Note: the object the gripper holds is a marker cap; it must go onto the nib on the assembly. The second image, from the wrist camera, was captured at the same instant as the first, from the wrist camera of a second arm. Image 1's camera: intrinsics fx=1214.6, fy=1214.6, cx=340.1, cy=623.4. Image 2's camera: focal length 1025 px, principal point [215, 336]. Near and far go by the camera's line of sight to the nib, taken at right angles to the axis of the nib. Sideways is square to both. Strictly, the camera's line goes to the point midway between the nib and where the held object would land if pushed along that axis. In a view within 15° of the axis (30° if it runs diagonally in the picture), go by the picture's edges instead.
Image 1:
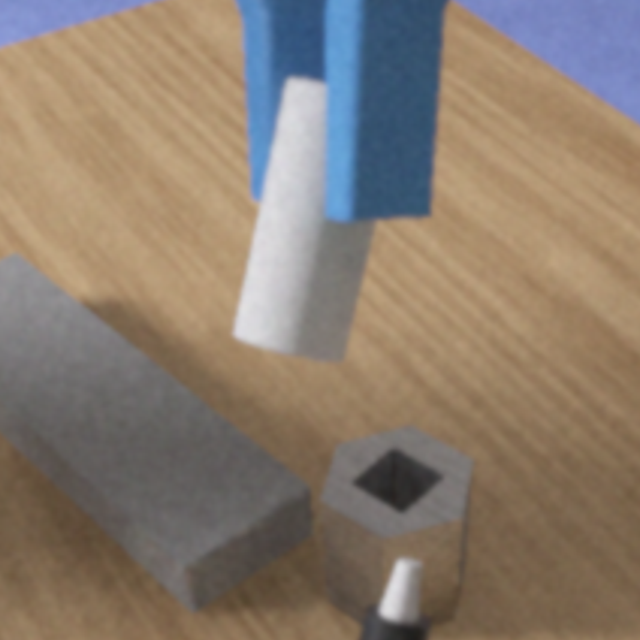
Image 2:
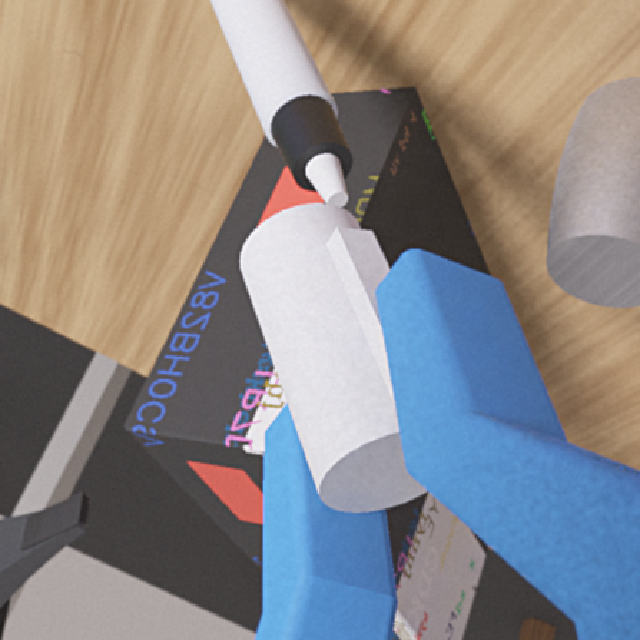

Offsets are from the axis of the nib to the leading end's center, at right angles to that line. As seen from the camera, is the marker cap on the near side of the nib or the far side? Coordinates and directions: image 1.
near
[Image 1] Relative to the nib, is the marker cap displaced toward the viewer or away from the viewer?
Toward the viewer
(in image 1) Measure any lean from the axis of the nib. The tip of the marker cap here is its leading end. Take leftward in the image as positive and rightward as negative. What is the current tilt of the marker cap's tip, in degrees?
3°
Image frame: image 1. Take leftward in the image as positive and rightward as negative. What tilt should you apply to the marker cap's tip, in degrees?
-3°
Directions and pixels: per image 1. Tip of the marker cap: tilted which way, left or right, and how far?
3° to the left
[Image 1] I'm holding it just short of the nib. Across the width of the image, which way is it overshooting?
To the left.
